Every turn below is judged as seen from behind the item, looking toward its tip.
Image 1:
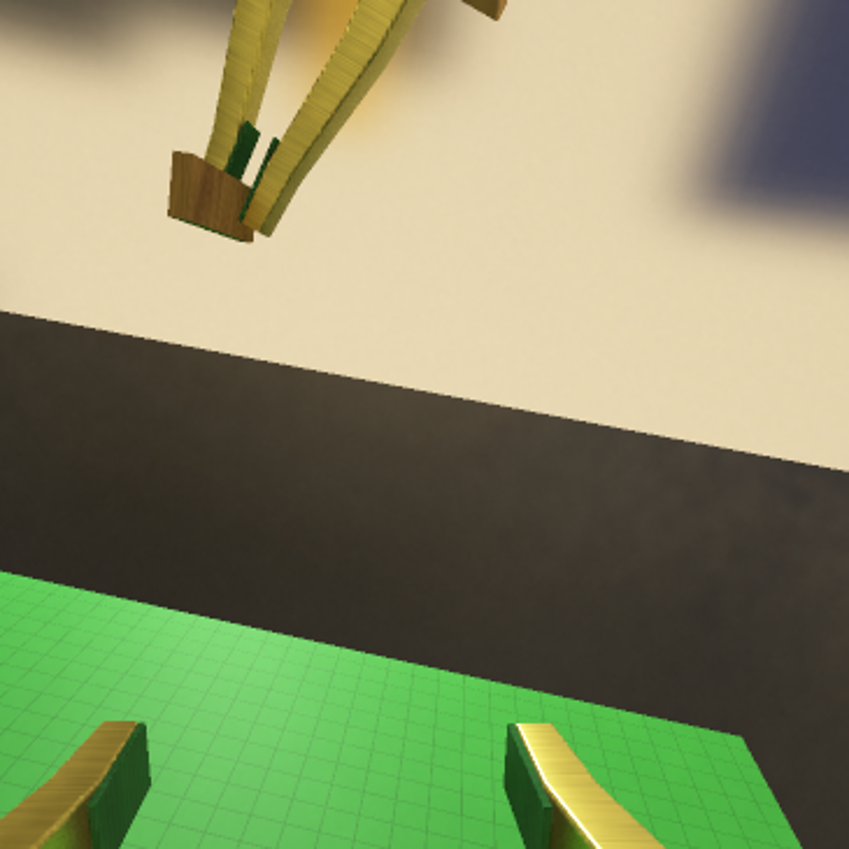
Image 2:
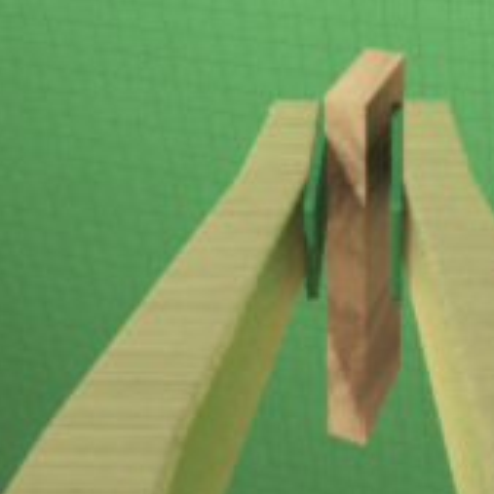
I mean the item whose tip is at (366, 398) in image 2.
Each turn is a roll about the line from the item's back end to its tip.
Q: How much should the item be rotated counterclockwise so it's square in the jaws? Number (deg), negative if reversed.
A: +19

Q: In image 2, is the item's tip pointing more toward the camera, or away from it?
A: away

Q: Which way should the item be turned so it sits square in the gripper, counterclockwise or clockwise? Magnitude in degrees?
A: 19° counterclockwise
